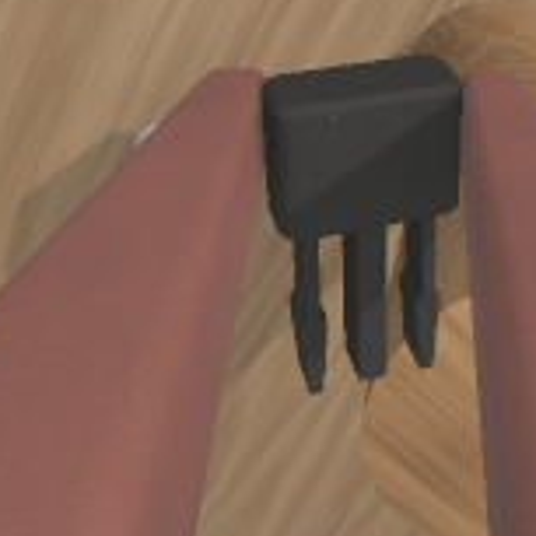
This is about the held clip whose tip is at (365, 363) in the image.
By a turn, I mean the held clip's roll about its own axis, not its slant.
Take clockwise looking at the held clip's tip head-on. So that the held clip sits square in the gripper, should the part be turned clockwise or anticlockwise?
Anticlockwise

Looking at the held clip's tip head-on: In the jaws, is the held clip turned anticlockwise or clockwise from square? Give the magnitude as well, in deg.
19° clockwise

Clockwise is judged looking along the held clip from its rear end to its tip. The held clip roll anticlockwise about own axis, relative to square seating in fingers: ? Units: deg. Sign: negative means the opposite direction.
19

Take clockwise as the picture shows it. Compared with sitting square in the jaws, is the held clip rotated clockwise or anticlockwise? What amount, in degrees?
19° anticlockwise
